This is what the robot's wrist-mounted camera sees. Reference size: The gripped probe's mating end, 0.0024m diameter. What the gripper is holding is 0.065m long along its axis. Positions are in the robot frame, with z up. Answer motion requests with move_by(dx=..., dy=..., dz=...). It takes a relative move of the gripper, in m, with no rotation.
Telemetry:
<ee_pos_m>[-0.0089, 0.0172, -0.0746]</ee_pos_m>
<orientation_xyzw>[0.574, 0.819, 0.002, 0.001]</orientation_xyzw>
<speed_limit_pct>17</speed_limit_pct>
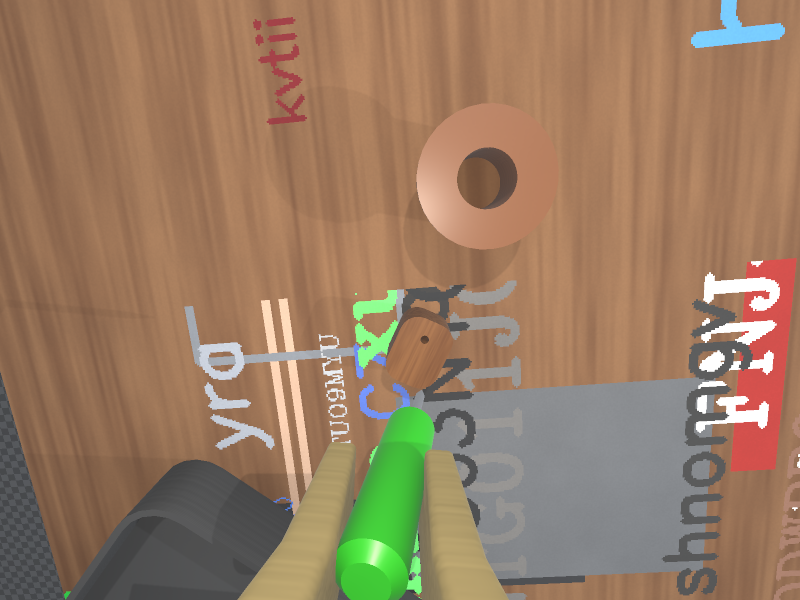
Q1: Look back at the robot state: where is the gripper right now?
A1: [-0.0089, 0.0172, -0.0746]
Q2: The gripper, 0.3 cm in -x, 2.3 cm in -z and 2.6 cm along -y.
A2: move_by(dx=-0.0030, dy=-0.0260, dz=-0.0230)
